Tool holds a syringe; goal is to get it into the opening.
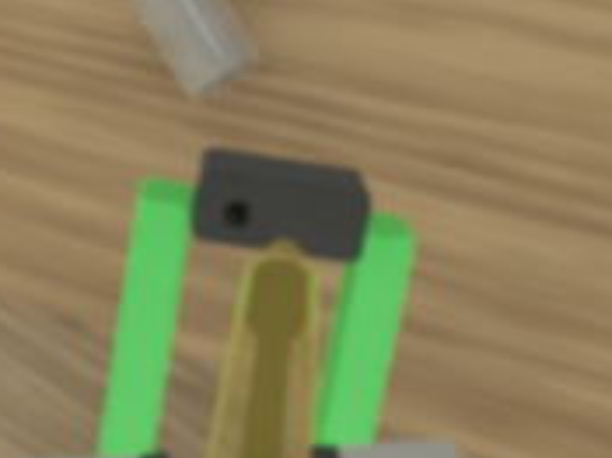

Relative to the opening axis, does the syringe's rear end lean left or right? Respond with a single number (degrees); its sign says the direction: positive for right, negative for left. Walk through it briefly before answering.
Tip at (284, 250)
50 mm back along its center line: (264, 423)
If it were straight, that would be at (311, 418)
The difference has a component of 47.1 px left
At about 9.9 px/mm, that's 47.1 / 9.9 = 4.8 mm
Its rear end leans asin(4.8 / 50) = 6° that way, so its tip points right
Final answer: -6
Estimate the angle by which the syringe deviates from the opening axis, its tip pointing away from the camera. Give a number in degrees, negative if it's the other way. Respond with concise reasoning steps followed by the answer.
Tip at (284, 250)
50 mm back along its center line: (264, 423)
If it were straight, that would be at (311, 418)
The difference has a component of 1.3 px away from the camera
At about 8.99 px/mm, that's 1.3 / 8.99 = 0.1 mm
Its rear end leans asin(0.1 / 50) = 0° that way
Final answer: 0
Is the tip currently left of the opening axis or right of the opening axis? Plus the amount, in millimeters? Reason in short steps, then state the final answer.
Tip at (284, 250), opening at (237, 214)
Gap along the axis ≈ 25.7 mm
Pushed straight in, it lands at (275, 198)
Its miss has a component of 39.6 px right
Scale that way ≈ 6.09 px/mm
Offset = 39.6 / 6.09 = 6.5 mm
Final answer: right, 6.5 mm
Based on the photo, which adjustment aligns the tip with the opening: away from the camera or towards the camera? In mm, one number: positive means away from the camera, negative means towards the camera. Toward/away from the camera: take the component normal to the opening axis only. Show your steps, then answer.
Tip at (284, 250), opening at (237, 214)
Gap along the axis ≈ 25.7 mm
Pushed straight in, it lands at (275, 198)
Its miss has a component of 12.4 px towards the camera
Scale that way ≈ 5.81 px/mm
Offset = 12.4 / 5.81 = 2.1 mm
Final answer: 2.1
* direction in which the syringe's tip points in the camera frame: [0.04, -0.25, 0.97]
